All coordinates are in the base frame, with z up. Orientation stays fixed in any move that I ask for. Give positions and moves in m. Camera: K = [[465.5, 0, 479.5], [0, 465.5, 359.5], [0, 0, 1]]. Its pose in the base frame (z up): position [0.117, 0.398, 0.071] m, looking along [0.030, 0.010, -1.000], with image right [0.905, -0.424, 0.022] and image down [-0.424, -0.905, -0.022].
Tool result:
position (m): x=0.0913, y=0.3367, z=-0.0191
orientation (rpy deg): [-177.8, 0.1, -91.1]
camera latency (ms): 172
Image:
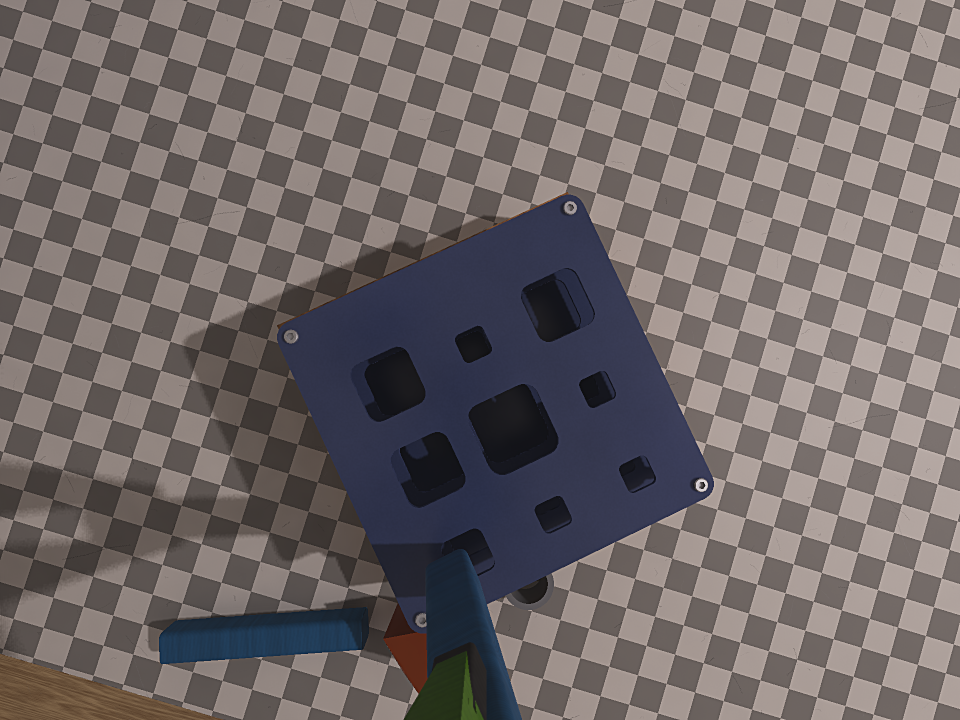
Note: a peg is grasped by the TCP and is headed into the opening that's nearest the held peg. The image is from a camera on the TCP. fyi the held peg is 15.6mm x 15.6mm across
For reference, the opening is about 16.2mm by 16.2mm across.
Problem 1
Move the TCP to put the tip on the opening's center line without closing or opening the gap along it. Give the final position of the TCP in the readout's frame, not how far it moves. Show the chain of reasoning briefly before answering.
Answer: Now at x=0.0913, y=0.3367, z=-0.0191
Move by x=0.0065, y=0.0017, z=0.0000
x: 0.0913 + 0.0065 = 0.0978
y: 0.3367 + 0.0017 = 0.3384
z: -0.0191 + 0.0000 = -0.0191
So: x=0.0978, y=0.3384, z=-0.0191
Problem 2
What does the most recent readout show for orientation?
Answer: [-177.8, 0.1, -91.1]
